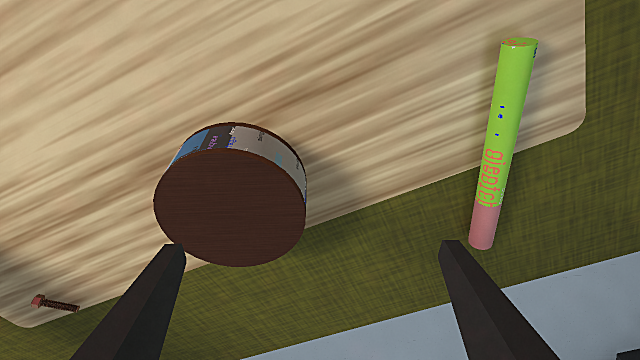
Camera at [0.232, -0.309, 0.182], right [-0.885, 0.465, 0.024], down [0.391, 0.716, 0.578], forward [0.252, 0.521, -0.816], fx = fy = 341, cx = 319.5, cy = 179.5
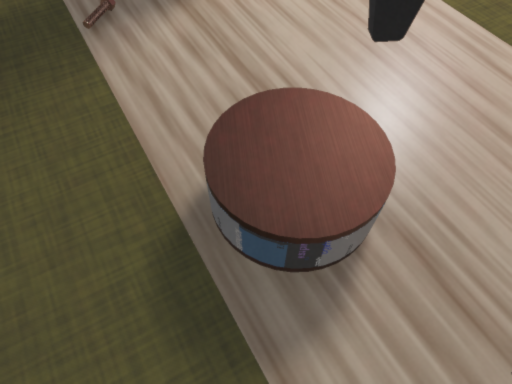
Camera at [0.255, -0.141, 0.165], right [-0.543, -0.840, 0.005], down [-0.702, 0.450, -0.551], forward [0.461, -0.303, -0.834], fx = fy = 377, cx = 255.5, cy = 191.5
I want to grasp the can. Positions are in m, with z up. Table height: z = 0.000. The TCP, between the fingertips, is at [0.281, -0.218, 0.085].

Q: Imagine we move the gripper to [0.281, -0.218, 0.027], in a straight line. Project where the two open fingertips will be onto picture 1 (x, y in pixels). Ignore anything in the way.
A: [216, 171] and [407, 169]

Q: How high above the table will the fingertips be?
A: 0.027 m

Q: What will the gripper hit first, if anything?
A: The can
